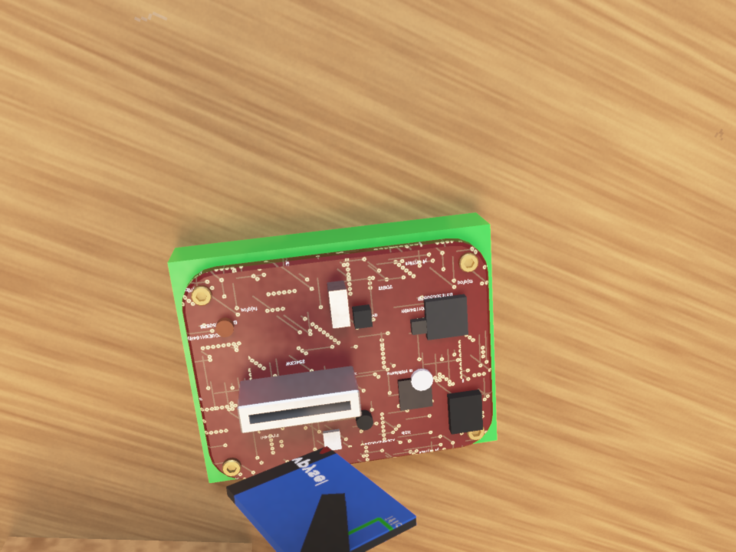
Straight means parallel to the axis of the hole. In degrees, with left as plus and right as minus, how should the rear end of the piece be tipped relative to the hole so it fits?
+27°

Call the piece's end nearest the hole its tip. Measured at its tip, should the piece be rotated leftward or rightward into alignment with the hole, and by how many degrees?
Rightward, 27°

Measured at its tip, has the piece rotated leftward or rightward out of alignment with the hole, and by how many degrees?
Leftward, 27°

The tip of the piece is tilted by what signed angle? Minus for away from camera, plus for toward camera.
-3°

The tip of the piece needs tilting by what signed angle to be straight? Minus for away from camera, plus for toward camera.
+3°

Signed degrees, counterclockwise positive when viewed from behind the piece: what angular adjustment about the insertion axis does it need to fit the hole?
+2

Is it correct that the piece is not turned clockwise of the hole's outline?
No

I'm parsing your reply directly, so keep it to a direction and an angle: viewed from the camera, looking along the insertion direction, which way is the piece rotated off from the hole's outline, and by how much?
clockwise 2°

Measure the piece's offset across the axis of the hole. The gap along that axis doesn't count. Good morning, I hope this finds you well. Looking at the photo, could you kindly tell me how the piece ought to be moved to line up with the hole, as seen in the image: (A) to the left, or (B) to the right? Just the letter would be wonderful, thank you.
B

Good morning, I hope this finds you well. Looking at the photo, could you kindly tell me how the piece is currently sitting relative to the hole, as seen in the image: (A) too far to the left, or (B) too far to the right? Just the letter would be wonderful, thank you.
A

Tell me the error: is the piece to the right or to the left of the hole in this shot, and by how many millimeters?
To the left, 5.4 millimeters

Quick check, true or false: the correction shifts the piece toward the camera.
True

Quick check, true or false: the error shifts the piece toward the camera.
False

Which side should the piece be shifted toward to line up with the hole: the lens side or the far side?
the lens side
